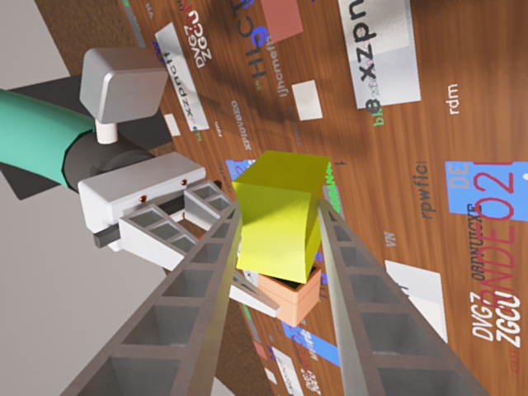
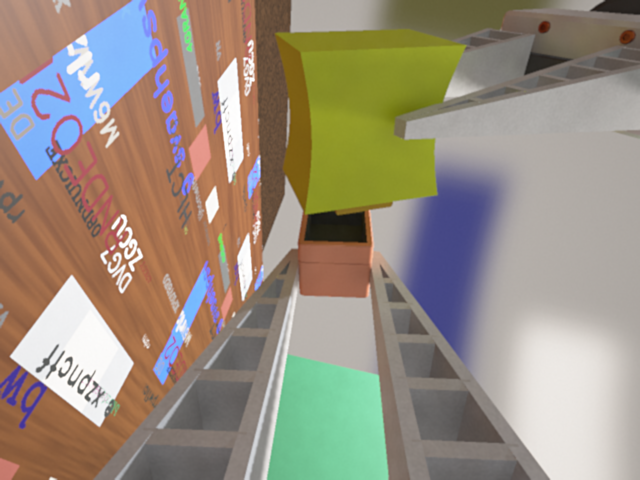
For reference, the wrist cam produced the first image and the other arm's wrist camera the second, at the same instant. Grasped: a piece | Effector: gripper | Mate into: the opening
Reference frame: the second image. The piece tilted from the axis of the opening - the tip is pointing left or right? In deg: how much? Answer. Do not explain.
Right, 0.3°
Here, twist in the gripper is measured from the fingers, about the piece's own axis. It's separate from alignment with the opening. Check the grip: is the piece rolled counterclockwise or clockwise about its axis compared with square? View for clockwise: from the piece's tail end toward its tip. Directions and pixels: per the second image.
Clockwise
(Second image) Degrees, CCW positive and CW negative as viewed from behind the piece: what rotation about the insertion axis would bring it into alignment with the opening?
-18.9°
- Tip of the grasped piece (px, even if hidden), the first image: [283, 258]
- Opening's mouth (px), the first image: [289, 270]
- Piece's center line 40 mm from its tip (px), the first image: [285, 187]
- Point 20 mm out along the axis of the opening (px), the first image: [290, 239]
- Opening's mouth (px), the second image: [336, 224]
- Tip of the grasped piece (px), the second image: [354, 197]
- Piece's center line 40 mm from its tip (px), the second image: [361, 75]
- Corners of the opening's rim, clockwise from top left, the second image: [310, 210], [362, 211], [364, 241], [306, 239]
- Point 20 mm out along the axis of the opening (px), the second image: [337, 174]
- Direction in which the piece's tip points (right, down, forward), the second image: [-0.01, 0.82, 0.57]
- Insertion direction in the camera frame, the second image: [-0.01, 0.82, 0.57]
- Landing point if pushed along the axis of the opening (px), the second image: [352, 225]
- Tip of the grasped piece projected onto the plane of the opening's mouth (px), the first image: [283, 276]
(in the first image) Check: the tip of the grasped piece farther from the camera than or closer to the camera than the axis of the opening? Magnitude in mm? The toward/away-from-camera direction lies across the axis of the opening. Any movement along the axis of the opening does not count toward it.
Closer, 5.1 mm
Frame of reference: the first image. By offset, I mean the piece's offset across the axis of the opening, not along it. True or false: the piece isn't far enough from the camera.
True
